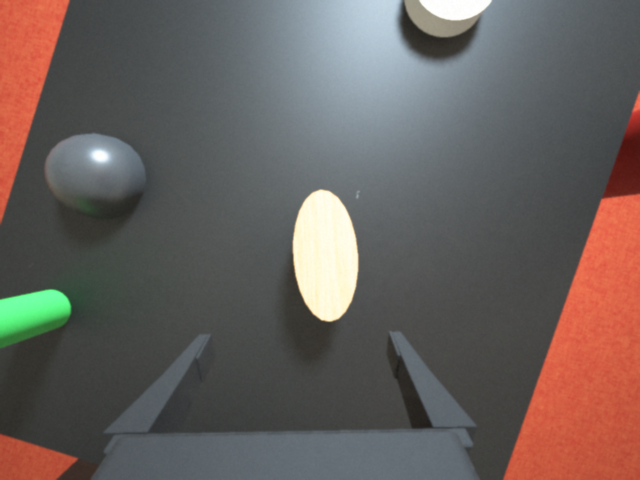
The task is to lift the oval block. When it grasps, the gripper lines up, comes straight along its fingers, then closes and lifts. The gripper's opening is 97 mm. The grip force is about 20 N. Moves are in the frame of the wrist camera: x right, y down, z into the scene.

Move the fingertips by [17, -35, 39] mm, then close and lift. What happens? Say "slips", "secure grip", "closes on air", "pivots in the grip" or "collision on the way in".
closes on air

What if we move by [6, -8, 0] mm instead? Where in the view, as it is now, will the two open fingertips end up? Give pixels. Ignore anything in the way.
[224, 331] and [398, 328]

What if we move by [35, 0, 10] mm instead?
[279, 338] and [441, 335]
